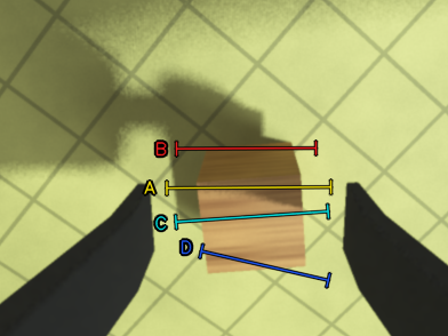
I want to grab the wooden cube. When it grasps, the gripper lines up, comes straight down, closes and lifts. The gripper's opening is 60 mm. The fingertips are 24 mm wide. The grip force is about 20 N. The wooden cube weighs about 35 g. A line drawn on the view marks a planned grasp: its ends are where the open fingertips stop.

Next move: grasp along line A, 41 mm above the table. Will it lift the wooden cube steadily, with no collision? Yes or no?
No
